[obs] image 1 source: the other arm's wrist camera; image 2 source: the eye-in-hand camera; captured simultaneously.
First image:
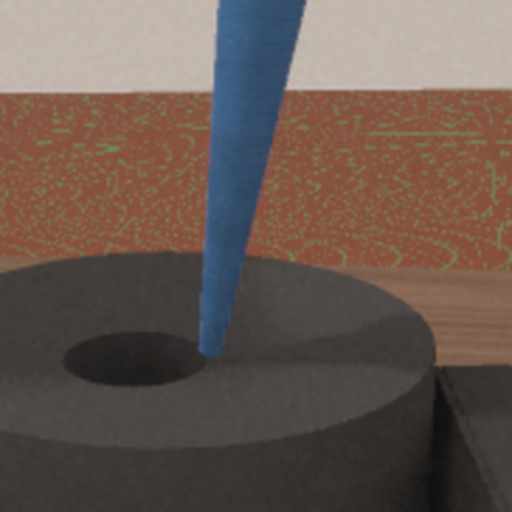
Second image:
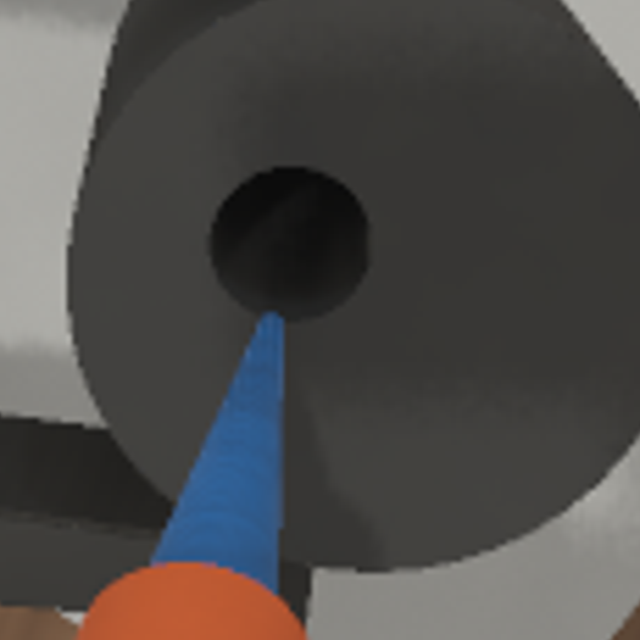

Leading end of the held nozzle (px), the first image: (210, 350)
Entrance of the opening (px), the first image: (136, 357)
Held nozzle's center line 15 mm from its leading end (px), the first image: (235, 179)
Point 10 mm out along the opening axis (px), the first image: (134, 241)
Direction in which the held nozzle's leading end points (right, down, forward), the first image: [-0.12, 0.95, 0.30]
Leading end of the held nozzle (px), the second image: (271, 325)
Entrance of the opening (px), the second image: (290, 245)
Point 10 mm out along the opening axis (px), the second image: (294, 284)
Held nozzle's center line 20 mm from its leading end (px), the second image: (243, 448)
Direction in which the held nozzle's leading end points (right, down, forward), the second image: [0.18, -0.41, 0.89]
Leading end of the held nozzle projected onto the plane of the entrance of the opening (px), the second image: (271, 321)
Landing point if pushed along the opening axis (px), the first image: (210, 360)

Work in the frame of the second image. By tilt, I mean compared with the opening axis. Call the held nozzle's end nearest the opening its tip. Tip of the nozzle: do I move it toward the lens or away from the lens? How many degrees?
Away from the lens, 6°

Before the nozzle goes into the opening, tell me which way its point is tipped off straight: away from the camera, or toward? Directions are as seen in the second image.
Toward

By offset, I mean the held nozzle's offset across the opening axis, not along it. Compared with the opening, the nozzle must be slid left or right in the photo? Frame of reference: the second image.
Right

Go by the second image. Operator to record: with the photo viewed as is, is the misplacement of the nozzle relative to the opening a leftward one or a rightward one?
Leftward

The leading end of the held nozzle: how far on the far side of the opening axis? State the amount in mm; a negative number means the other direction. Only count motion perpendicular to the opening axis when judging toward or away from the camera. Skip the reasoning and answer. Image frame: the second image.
5.9

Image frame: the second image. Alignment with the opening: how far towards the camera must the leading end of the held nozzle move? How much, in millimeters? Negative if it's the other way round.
5.9

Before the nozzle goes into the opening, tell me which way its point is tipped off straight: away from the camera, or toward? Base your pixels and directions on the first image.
Away

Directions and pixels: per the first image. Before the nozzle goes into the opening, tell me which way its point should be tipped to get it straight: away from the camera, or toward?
Toward

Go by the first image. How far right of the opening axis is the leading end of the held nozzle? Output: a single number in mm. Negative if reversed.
6.1

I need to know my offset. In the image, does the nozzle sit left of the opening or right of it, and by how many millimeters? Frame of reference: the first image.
Right of it, 6.1 mm

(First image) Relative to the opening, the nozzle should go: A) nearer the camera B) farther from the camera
B

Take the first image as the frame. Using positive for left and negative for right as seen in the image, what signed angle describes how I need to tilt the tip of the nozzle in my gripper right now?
-7°

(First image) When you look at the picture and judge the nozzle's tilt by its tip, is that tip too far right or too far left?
The tip is too far left.
